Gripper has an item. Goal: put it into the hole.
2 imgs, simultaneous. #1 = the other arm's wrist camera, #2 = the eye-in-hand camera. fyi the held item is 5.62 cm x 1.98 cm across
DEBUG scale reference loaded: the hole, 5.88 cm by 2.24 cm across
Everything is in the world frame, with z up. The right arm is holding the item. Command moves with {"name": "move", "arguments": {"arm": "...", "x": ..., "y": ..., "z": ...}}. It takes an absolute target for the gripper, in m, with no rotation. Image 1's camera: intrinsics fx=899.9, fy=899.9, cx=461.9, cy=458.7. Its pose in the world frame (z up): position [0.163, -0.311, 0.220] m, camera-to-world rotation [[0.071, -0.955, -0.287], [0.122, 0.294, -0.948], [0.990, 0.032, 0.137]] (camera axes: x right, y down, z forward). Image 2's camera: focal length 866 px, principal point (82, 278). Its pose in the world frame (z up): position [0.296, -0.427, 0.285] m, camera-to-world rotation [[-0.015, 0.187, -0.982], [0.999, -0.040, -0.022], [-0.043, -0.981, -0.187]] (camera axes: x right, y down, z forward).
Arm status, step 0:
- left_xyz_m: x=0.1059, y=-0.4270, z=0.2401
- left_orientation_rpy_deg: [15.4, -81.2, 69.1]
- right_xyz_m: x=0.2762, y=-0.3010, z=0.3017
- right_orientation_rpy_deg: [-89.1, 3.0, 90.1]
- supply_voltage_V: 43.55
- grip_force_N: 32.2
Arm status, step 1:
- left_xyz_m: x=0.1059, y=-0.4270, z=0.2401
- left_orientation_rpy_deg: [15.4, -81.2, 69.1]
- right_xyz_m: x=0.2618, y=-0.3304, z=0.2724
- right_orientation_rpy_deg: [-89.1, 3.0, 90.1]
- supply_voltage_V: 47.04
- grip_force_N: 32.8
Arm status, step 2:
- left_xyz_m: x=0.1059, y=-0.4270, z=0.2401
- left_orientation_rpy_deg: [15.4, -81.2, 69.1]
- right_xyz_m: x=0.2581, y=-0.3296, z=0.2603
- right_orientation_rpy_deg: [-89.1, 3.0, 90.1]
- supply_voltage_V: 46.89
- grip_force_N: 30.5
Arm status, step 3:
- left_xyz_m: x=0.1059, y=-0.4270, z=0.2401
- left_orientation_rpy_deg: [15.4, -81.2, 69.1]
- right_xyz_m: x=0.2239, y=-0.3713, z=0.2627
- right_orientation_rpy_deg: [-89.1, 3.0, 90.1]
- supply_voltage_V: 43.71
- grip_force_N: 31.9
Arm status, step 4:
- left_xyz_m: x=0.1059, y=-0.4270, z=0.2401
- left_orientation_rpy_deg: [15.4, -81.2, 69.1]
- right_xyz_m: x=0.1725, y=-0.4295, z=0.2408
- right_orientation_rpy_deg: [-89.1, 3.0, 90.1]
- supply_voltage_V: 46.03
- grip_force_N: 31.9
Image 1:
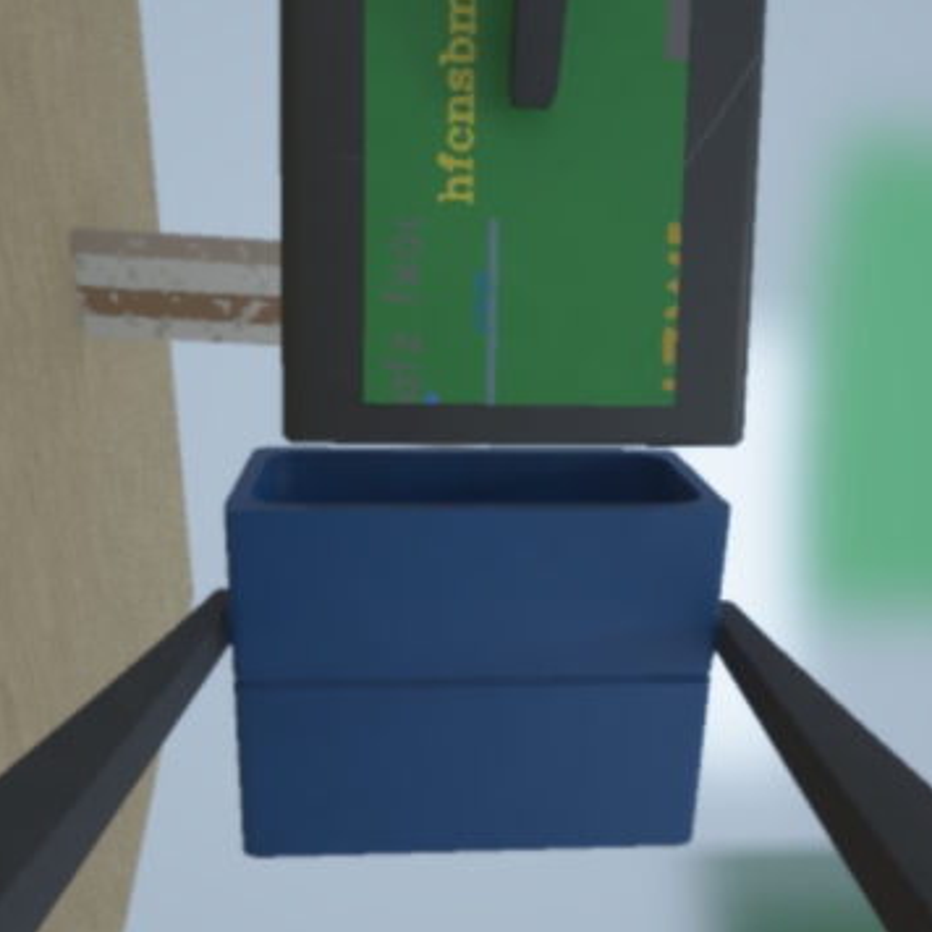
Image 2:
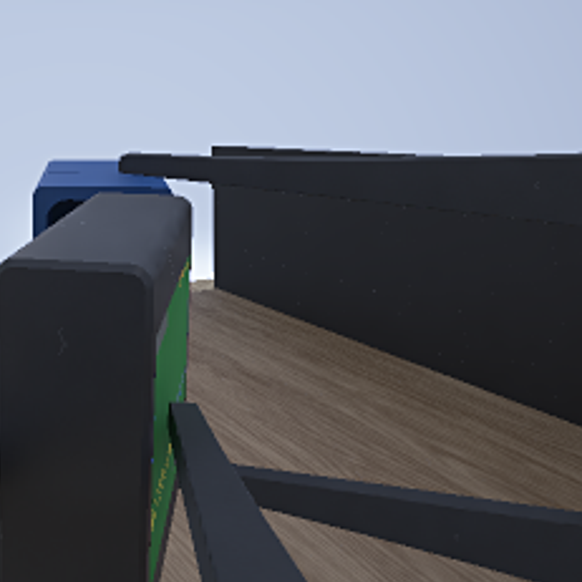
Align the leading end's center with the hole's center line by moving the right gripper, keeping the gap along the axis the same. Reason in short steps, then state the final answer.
Now at x=0.1725, y=-0.4295, z=0.2408
Move by x=-0.0002, y=-0.0071, z=-0.0033
x: 0.1725 - 0.0002 = 0.1723
y: -0.4295 - 0.0071 = -0.4366
z: 0.2408 - 0.0033 = 0.2375
Answer: {"name": "move", "arguments": {"arm": "right", "x": 0.1723, "y": -0.4366, "z": 0.2375}}
